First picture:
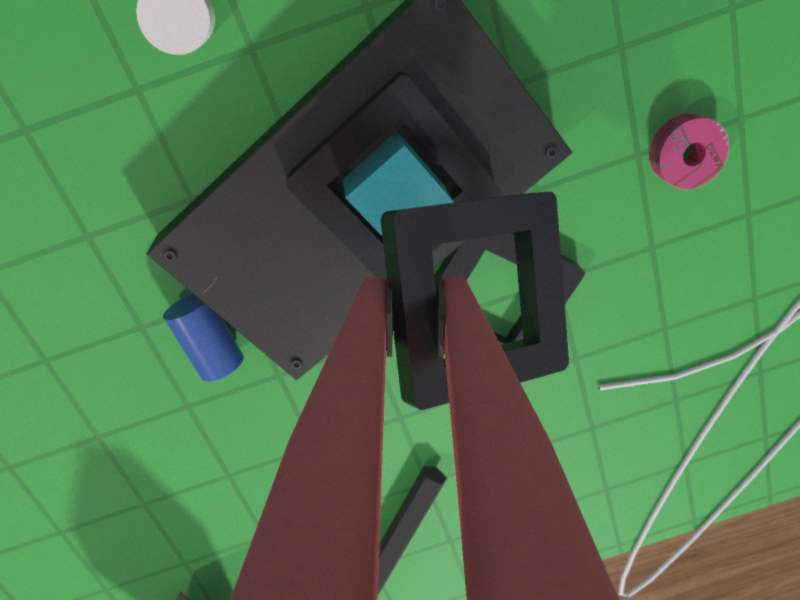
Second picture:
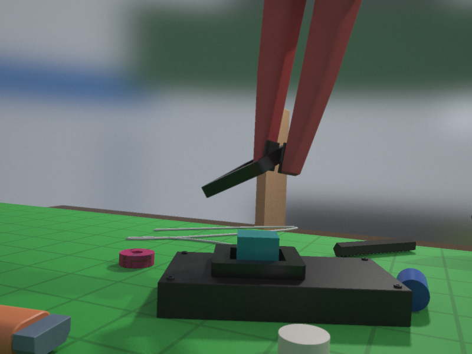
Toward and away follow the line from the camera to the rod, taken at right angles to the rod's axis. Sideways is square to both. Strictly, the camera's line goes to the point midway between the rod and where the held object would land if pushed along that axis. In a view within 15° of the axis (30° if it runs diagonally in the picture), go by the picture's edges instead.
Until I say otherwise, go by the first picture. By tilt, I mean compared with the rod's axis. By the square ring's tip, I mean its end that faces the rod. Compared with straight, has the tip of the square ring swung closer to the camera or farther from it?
farther
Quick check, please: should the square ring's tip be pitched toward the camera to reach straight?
Yes
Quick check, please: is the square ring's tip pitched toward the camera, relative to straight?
No
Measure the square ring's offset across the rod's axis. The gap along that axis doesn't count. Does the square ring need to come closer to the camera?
Yes.
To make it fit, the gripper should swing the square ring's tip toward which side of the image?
Right
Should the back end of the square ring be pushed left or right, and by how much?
Left, 27°
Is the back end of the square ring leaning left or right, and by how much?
Right, 27°
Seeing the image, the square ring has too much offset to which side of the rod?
The right
